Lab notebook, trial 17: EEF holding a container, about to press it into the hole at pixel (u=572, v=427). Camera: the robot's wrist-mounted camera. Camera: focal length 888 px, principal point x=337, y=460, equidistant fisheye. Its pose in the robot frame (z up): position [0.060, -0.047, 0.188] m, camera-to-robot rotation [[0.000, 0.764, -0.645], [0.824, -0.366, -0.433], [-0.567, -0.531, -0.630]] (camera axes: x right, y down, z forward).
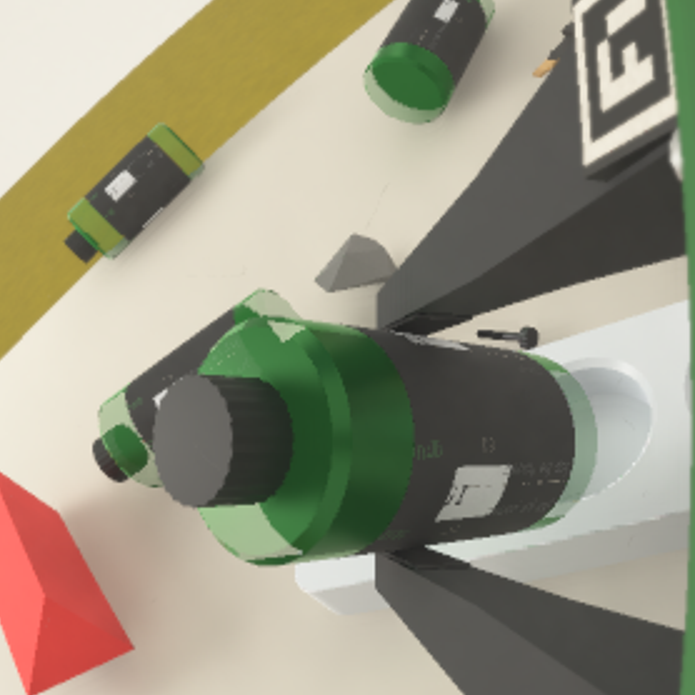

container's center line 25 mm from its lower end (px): x=459, y=441
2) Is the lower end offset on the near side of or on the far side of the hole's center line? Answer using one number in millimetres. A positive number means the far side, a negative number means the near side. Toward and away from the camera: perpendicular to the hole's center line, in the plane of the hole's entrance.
-16
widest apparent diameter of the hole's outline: 160 px
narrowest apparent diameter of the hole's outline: 119 px
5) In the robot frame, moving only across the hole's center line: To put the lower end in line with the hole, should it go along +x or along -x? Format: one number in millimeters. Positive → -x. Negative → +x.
19
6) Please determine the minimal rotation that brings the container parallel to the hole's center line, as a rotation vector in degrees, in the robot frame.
[-16, -29, 0]
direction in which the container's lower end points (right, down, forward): [0.69, -0.01, 0.72]
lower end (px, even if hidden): x=523, y=442
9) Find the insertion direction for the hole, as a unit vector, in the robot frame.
[0.00, 0.00, -1.00]
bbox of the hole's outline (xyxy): [501, 363, 648, 497]
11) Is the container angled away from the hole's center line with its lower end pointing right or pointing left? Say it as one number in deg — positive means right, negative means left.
23
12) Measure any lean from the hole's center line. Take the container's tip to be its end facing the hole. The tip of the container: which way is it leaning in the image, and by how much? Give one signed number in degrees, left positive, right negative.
-23°
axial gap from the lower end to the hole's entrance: 24 mm
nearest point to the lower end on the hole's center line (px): x=535, y=372
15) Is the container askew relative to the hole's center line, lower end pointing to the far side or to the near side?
far side
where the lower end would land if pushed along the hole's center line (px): x=563, y=494
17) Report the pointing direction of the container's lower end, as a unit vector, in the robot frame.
[-0.48, 0.26, -0.84]
